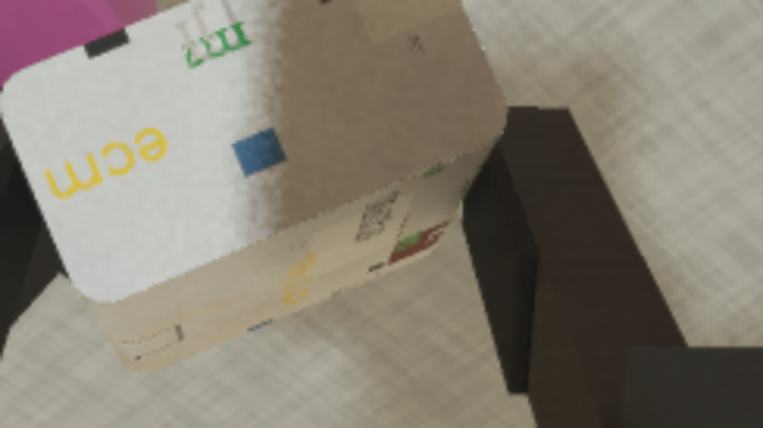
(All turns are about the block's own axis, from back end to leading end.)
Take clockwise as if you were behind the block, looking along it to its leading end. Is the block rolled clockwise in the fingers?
No
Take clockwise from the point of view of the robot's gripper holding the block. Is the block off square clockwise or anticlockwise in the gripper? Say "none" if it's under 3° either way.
Anticlockwise
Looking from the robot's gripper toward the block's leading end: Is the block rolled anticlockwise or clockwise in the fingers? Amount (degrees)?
Anticlockwise, 23.9°
